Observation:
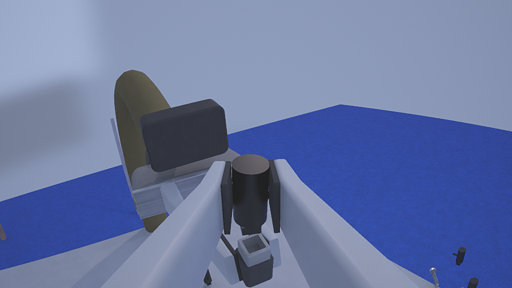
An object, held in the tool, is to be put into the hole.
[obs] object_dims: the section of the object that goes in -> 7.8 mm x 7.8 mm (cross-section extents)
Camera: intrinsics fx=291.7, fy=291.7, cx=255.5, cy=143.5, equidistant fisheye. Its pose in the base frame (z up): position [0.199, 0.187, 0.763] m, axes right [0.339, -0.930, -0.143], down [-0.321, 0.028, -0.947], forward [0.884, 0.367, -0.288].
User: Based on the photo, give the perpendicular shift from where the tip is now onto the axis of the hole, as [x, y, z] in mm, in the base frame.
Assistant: [0.6, -1.3, -0.2]

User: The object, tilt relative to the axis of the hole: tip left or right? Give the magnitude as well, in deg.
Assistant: 2° left

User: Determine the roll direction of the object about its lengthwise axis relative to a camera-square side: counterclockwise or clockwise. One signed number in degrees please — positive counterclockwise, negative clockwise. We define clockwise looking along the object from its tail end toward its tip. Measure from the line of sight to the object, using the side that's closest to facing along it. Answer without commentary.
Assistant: 11

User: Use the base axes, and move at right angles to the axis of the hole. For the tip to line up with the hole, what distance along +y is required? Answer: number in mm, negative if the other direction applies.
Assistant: -1

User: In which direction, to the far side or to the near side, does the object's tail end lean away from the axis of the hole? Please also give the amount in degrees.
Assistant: 5° to the far side

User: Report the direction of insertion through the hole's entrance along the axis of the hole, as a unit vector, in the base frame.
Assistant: [0.20, 0.21, -0.96]

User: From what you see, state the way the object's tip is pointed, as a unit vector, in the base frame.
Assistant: [0.10, 0.21, -0.97]

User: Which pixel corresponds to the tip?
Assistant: [250, 228]

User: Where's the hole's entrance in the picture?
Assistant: [253, 243]

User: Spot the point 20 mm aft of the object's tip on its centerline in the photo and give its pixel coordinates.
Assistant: [250, 189]

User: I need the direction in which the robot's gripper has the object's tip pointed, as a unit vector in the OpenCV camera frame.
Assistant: [-0.02, 0.89, 0.45]

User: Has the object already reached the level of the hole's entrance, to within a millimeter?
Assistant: no

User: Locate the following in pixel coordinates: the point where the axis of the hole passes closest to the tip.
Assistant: [253, 228]

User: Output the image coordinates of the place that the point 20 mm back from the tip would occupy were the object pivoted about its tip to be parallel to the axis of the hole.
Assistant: [248, 192]
